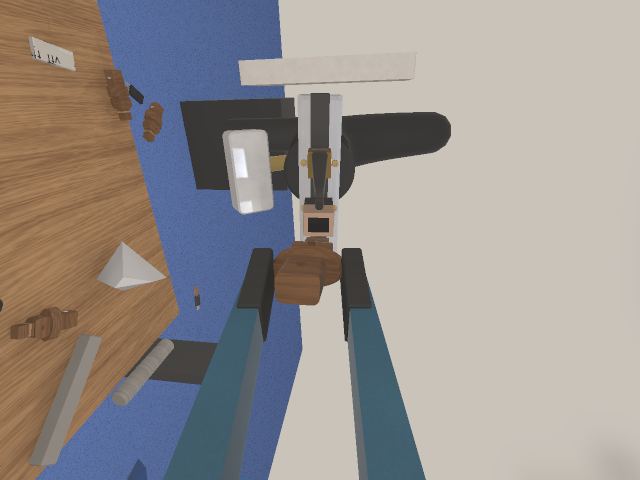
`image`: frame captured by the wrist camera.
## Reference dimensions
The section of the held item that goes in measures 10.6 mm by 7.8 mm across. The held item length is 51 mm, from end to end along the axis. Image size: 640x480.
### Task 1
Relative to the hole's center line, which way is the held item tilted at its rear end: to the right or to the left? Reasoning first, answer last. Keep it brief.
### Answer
Tip at (318, 244)
50 mm back along its center line: (297, 287)
If it were straight, that would be at (317, 309)
The difference has a component of 19.7 px to the left
At about 2.9 px/mm, that's 19.7 / 2.9 = 6.8 mm
Its rear end leans asin(6.8 / 50) = 8° that way, so its tip points to the right
=> Left

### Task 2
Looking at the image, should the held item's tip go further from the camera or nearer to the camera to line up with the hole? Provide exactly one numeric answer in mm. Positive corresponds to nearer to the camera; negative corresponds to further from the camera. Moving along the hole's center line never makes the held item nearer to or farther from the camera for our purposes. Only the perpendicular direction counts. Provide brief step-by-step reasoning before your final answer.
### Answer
Tip at (318, 244), hole at (318, 225)
Gap along the axis ≈ 16.0 mm
Pushed straight in, it lands at (318, 231)
Its miss has a component of 6.3 px further from the camera
Scale that way ≈ 1.71 px/mm
Offset = 6.3 / 1.71 = 3.7 mm
=> 3.7

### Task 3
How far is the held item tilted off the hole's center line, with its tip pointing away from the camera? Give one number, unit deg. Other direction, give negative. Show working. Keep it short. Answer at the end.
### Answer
Tip at (318, 244)
50 mm back along its center line: (297, 287)
If it were straight, that would be at (317, 309)
The difference has a component of 19.3 px nearer to the camera
At about 2.37 px/mm, that's 19.3 / 2.37 = 8.1 mm
Its rear end leans asin(8.1 / 50) = 9° that way, so its tip points further from the camera
=> 9

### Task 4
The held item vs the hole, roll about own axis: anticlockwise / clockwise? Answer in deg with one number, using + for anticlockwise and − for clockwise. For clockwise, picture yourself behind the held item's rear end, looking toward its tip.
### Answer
1
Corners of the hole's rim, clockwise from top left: (307, 217), (329, 217), (328, 232), (307, 232)
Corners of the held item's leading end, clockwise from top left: (307, 237), (328, 237), (328, 252), (307, 251)
